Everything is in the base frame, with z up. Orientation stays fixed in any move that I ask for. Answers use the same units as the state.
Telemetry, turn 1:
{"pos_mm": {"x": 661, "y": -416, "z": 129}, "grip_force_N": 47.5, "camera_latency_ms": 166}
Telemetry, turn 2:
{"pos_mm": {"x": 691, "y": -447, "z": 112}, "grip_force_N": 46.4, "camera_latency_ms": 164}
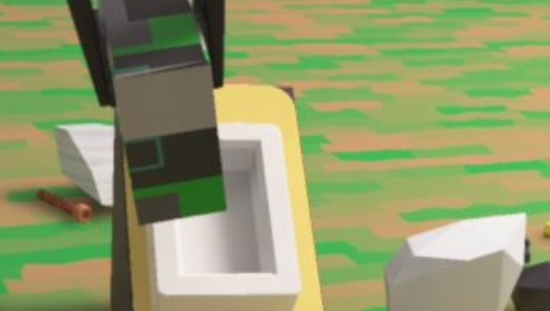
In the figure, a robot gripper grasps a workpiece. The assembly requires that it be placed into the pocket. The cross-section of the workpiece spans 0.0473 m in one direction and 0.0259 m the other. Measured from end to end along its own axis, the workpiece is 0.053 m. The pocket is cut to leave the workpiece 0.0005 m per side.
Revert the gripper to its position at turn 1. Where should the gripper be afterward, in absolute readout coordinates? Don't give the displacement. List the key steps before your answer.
Now at {"x": 691, "y": -447, "z": 112}
Move by {"x": -30, "y": 31, "z": 17}
x: 691 - 30 = 661
y: -447 + 31 = -416
z: 112 + 17 = 129
Answer: {"x": 661, "y": -416, "z": 129}
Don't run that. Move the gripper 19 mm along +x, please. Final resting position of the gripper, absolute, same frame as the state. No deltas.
{"x": 710, "y": -447, "z": 112}
